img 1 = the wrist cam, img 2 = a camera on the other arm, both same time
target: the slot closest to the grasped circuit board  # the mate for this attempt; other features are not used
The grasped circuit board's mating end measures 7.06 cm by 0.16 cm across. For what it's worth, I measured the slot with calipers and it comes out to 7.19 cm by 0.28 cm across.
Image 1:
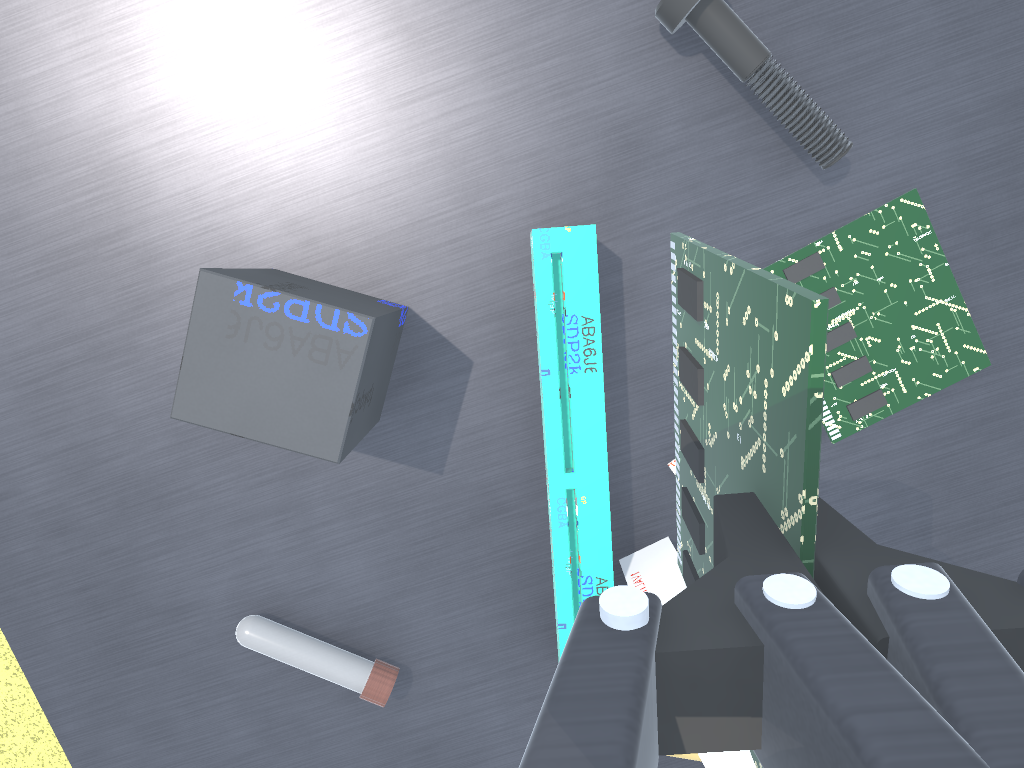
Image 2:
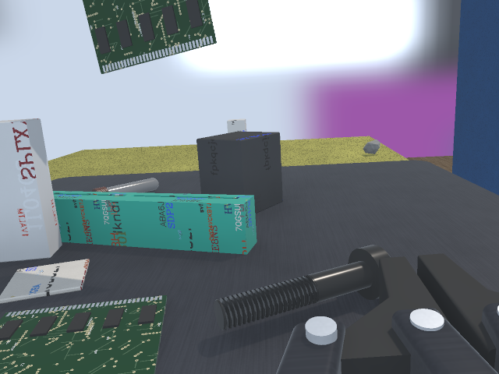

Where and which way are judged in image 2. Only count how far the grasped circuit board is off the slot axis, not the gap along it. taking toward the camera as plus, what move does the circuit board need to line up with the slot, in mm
-15.9 mm

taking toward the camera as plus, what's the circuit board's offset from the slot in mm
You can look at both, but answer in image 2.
+15.9 mm
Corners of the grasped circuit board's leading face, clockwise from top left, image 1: (670, 240), (679, 239), (684, 556), (677, 557)

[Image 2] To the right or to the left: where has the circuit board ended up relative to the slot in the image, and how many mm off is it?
To the left, 7.2 mm

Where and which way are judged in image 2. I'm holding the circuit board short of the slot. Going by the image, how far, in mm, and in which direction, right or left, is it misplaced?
7.2 mm, left
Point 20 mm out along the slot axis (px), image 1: (568, 376)
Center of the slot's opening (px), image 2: (183, 196)
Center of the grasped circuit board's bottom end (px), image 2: (156, 59)
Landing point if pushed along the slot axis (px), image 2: (171, 204)
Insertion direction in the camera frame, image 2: [0.06, 0.97, 0.23]

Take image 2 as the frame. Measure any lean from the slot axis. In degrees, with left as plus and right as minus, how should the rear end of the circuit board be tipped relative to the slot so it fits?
-7°
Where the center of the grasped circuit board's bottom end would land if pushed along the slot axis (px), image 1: (617, 358)
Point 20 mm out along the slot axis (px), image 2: (180, 165)
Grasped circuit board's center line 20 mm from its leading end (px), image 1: (704, 453)
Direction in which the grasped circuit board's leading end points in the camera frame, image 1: [0.02, -0.32, 0.95]

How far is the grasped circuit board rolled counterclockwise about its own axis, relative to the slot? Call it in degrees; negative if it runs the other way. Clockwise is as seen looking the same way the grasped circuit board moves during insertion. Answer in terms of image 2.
1

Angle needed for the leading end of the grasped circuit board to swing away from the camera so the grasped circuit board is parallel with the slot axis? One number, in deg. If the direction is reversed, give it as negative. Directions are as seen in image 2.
5

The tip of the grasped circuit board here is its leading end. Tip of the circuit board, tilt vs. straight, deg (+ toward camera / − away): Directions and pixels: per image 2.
5°
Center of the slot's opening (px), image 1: (563, 366)
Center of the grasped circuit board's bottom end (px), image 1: (678, 411)

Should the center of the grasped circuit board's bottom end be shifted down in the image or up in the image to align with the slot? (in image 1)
Down

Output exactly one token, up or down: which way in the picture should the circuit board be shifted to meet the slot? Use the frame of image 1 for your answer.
down

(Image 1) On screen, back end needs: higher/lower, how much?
Higher, 9°
